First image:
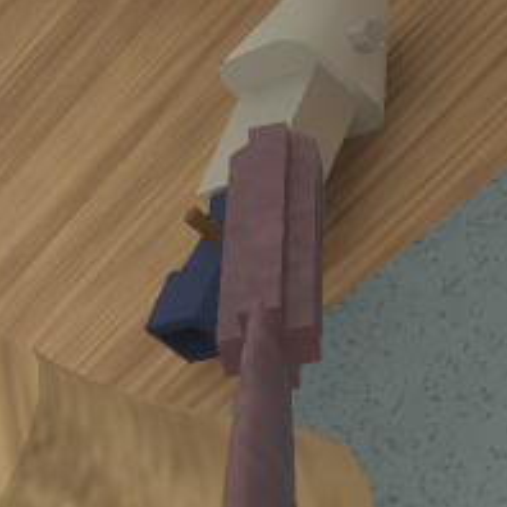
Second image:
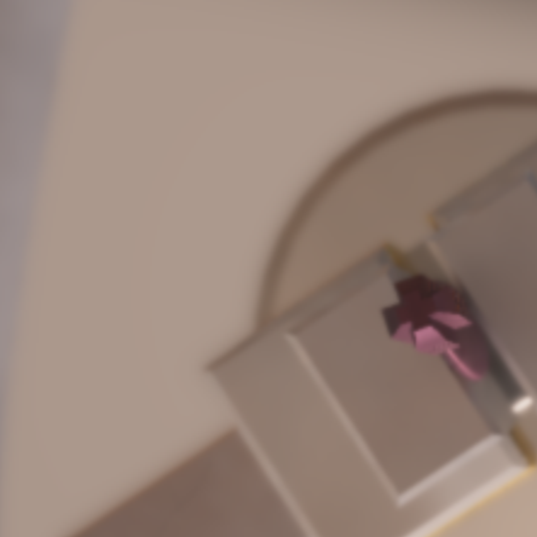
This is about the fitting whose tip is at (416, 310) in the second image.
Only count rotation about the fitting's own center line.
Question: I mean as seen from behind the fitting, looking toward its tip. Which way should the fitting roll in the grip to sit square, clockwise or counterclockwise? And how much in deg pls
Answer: Clockwise, 14.0 deg
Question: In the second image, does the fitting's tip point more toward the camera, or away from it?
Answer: Toward
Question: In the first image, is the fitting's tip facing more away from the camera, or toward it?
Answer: Away
